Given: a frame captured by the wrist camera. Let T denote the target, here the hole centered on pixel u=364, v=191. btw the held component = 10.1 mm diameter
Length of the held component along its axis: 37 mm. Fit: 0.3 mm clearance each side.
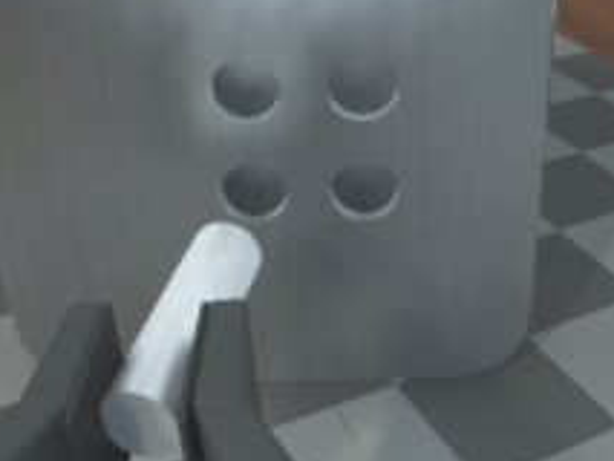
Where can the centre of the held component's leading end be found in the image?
(227, 252)

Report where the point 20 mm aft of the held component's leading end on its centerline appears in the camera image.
(184, 335)

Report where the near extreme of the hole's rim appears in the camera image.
(369, 161)

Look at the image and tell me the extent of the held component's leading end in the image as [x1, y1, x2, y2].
[194, 222, 260, 281]

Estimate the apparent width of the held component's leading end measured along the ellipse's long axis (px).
69

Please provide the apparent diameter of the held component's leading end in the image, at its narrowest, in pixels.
55

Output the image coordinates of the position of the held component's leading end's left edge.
(194, 246)

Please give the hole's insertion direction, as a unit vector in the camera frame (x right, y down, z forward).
[-0.04, -0.60, 0.80]

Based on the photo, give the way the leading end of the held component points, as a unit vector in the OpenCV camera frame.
[0.13, -0.59, 0.80]

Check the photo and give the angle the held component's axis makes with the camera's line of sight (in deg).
37

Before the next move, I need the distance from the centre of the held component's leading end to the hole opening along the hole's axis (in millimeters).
17

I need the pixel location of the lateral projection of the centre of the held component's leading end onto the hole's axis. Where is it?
(364, 250)

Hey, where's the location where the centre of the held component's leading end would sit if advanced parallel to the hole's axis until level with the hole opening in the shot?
(240, 193)

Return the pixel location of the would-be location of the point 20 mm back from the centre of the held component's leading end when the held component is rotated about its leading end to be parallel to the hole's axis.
(209, 337)

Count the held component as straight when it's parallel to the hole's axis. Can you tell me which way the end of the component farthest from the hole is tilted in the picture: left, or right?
Left

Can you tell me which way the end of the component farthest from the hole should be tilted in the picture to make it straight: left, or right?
Right
